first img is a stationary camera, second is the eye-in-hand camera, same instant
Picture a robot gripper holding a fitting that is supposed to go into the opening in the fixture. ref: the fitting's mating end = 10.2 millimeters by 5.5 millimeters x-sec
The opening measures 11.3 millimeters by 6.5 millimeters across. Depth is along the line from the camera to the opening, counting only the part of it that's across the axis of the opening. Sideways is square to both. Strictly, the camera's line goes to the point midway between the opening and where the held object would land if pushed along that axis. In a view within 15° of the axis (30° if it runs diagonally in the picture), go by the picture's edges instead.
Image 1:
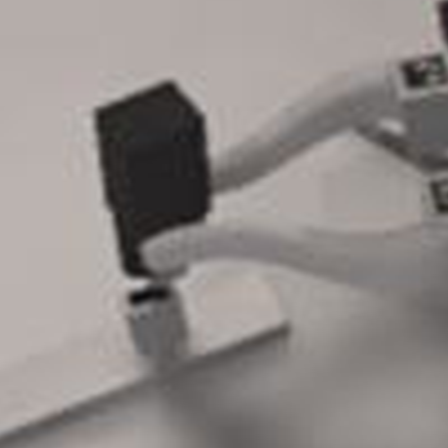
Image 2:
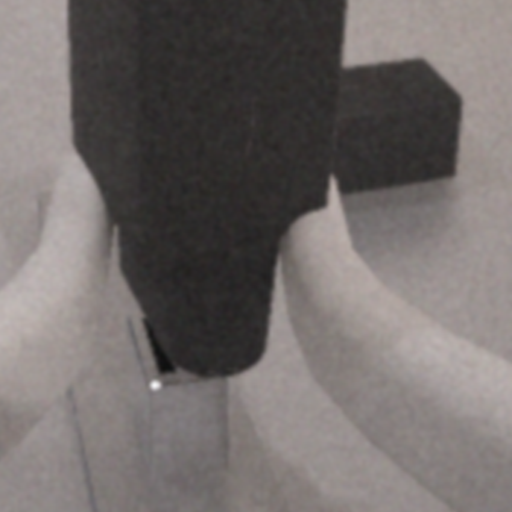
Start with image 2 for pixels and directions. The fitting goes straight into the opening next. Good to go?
Not yet. Swing the fitting's tail end 7° further from the camera, pivoting on its tip. Twist it 10° clockwise, as seen from its tail end. Move the fitting 1.3 mm to the left and 5.7 mm further from the camera. Then guide it straight in.
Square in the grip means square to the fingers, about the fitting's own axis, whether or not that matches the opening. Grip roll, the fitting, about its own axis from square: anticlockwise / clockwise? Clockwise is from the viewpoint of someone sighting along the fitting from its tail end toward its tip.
anticlockwise
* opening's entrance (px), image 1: (148, 294)
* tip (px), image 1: (166, 276)
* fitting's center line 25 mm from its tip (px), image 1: (159, 208)
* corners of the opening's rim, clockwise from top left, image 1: (124, 294), (164, 278), (172, 294), (131, 310)
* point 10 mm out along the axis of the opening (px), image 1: (141, 269)
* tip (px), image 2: (188, 347)
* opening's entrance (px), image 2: (176, 342)
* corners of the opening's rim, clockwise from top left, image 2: (141, 318), (192, 312), (214, 367), (158, 375)
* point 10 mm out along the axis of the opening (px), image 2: (175, 280)
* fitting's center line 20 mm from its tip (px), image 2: (191, 220)
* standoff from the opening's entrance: 4.0 mm
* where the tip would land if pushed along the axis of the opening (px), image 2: (188, 372)
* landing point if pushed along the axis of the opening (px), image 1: (169, 286)
